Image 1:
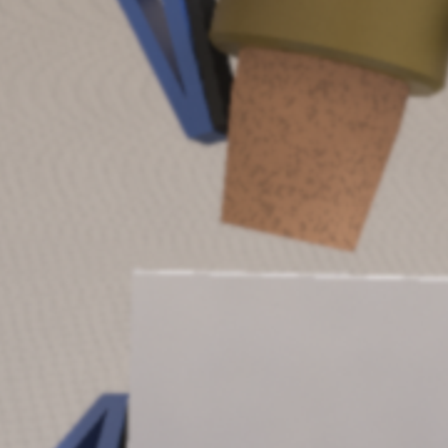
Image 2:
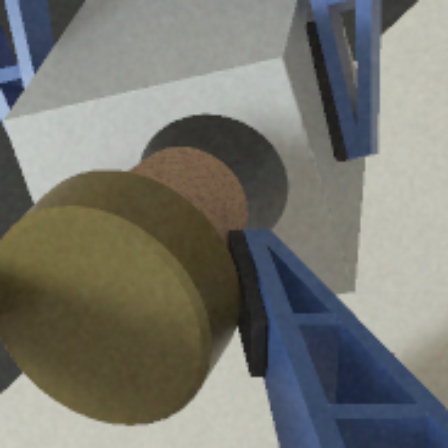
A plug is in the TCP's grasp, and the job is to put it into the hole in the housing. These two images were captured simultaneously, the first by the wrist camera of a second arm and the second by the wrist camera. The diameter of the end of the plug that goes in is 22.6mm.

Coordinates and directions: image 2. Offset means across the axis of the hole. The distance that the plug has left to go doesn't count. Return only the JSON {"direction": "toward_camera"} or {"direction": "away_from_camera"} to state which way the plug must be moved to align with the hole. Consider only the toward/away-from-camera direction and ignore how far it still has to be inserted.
{"direction": "toward_camera"}

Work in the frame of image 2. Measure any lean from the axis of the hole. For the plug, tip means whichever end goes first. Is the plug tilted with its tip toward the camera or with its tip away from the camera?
It's tilted 3° with its tip toward the camera.

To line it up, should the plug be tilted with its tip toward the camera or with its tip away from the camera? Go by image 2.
Tilt it 3° with its tip away from the camera.

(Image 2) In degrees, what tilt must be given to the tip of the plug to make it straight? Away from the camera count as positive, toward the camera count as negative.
+3°

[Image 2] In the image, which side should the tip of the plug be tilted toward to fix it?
Left

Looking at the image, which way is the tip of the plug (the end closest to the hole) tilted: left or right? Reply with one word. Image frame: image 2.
right

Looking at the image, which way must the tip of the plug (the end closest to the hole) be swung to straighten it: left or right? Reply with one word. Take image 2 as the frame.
left

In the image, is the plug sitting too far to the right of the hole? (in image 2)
No

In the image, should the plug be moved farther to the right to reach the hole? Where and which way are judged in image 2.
Yes
